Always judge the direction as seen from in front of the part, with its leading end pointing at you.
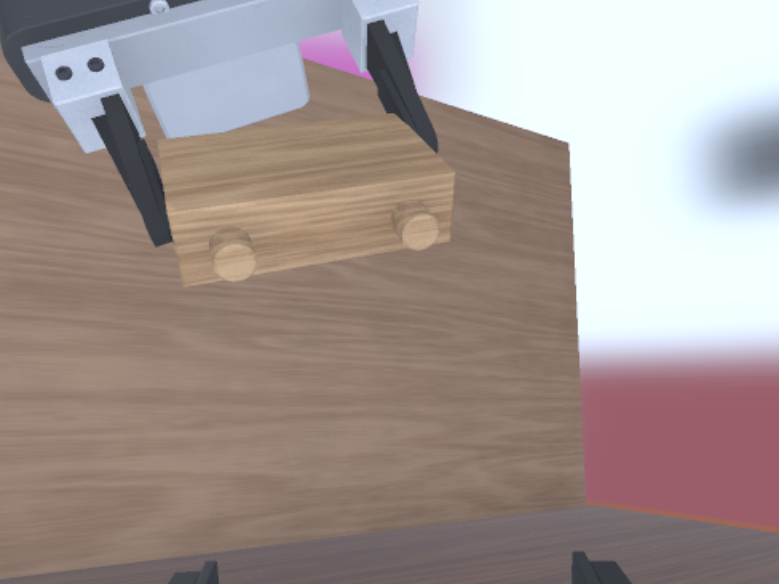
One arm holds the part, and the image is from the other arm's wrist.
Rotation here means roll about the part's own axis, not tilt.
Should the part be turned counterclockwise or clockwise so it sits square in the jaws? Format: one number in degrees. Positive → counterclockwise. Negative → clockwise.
10
